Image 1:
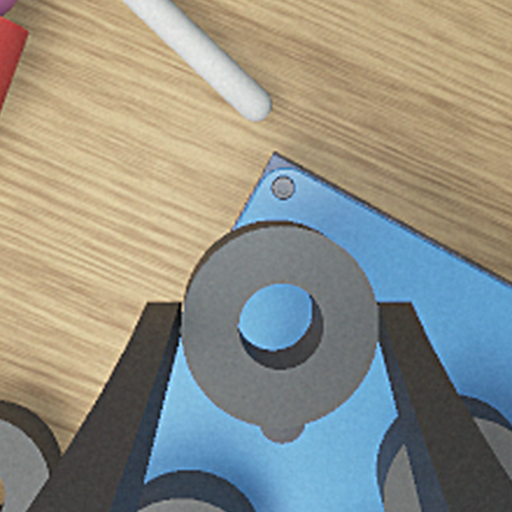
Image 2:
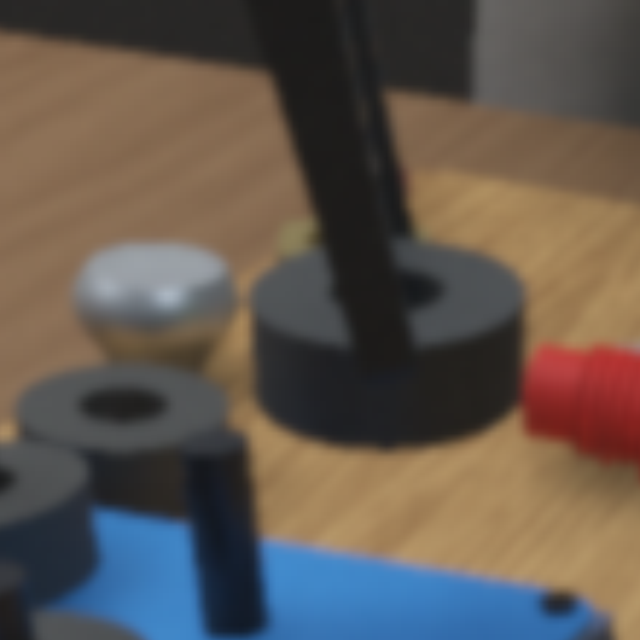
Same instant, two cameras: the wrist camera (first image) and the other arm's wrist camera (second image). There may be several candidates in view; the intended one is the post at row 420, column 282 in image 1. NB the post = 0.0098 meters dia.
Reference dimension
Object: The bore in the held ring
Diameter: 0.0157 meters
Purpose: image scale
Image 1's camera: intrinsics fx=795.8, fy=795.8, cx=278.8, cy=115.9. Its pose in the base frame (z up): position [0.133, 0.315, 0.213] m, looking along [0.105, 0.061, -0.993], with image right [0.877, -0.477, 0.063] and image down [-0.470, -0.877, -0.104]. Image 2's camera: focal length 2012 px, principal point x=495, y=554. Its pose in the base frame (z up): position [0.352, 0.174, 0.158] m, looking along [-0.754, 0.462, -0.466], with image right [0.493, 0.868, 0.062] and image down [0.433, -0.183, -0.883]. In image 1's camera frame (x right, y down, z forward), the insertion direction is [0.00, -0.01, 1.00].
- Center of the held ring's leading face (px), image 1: x=273, y=310
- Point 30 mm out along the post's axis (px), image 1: x=282, y=489
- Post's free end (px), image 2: x=214, y=441
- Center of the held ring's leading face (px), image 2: x=389, y=391
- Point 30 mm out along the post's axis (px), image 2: x=188, y=225
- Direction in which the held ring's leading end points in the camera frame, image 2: [0.00, 0.87, 0.50]
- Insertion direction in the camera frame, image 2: [0.05, 0.91, 0.41]
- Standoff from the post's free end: 5.0 mm
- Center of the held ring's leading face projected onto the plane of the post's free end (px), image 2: x=392, y=426
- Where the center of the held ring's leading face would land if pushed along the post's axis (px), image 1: x=274, y=304
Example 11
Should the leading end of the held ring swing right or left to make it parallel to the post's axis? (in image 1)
Right
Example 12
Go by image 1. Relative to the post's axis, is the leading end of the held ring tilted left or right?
Left
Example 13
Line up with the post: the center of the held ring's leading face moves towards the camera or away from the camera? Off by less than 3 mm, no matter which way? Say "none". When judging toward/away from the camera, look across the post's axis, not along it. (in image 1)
Away
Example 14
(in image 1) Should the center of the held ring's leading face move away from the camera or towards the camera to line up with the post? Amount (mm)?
24.2 mm away
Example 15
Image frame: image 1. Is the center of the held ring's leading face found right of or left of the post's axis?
Left
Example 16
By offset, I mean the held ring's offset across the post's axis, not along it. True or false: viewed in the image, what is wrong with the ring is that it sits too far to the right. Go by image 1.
False
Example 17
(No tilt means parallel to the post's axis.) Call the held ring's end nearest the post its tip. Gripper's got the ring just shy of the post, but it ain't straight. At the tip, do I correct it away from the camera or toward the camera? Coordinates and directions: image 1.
Toward
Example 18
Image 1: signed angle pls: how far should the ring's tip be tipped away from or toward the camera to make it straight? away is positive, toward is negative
-3°
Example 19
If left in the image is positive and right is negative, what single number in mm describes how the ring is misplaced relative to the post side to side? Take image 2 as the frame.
-24.3 mm
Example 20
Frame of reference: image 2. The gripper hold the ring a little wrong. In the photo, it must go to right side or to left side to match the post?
Left side
